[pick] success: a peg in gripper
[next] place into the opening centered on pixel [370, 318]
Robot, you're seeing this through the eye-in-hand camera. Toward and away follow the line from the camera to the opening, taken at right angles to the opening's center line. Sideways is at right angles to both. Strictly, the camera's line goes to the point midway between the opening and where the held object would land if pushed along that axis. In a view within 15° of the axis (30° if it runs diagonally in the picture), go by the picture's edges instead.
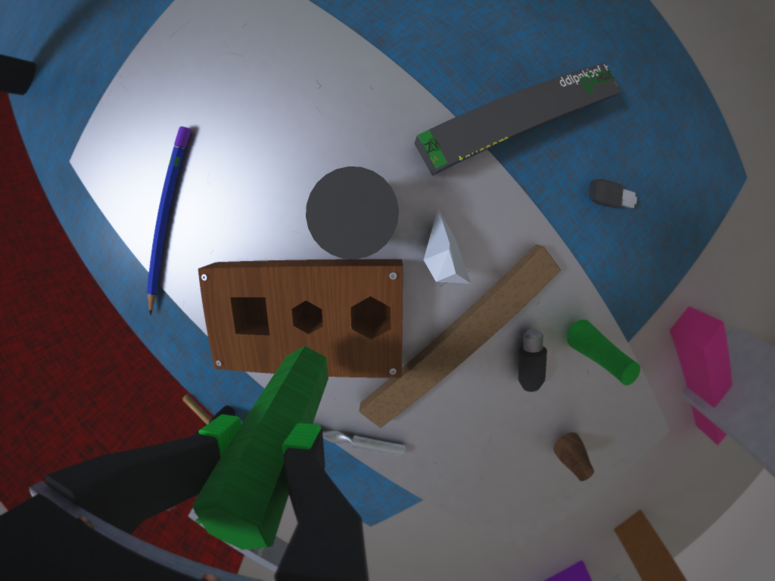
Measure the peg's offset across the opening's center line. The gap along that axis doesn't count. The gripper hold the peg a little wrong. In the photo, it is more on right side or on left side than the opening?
Left side
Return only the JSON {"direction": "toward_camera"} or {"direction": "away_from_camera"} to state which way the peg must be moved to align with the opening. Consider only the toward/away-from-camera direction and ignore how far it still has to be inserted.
{"direction": "toward_camera"}
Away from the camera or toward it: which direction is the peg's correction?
Toward the camera.
